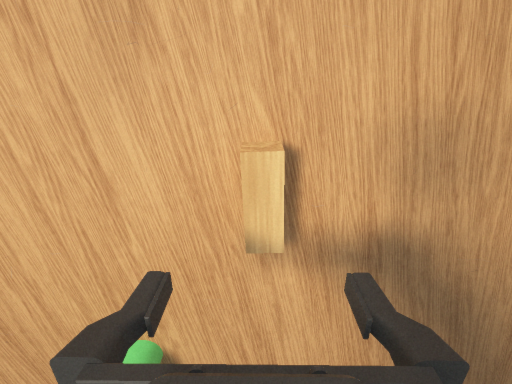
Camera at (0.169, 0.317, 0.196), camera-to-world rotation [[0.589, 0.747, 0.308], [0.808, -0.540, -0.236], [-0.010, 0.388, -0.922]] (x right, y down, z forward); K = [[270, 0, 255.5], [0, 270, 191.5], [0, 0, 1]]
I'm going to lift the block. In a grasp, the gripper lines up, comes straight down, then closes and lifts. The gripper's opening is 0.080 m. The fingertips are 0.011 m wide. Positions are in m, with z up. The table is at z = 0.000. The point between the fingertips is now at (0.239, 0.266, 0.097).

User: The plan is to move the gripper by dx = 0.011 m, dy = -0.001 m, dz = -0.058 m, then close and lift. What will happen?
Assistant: The fingers miss it, and close on air.
